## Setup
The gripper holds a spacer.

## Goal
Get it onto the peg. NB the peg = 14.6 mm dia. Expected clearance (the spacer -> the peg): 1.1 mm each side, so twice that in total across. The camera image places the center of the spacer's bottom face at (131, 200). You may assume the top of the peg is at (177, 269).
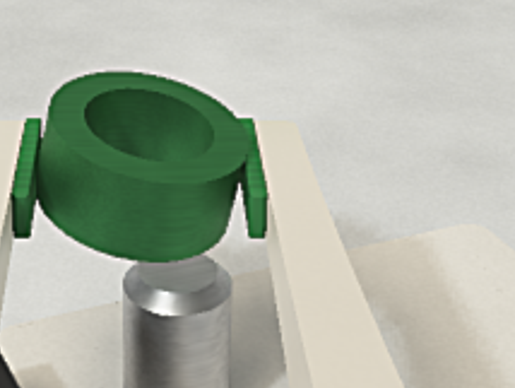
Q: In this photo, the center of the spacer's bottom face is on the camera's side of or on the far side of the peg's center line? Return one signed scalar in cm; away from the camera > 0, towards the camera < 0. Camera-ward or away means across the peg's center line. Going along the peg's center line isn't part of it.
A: -0.02
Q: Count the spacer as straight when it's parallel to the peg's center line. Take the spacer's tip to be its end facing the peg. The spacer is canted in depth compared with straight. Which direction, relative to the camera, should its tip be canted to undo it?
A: Toward the camera
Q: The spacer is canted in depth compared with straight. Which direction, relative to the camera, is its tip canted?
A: Away from the camera
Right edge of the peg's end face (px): (217, 270)
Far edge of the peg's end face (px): (177, 248)
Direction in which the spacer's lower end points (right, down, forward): [-0.19, 0.90, 0.40]
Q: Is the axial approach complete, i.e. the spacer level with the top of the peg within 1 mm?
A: No
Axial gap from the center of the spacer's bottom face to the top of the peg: 1.05 cm
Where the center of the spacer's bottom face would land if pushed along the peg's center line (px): (131, 270)
